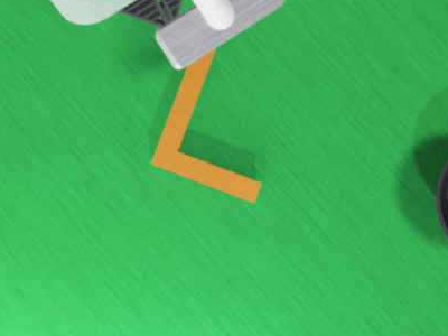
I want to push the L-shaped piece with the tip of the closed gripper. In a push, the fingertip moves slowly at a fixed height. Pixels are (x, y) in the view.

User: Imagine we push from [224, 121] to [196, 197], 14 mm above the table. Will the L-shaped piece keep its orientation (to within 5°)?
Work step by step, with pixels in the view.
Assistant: In the view, it goes mostly down.
The center of mass is at [197, 124].
The push's line passes right of the center of mass.
Pushing down, right of the center of mass, turns it clockwise.
Answer: No
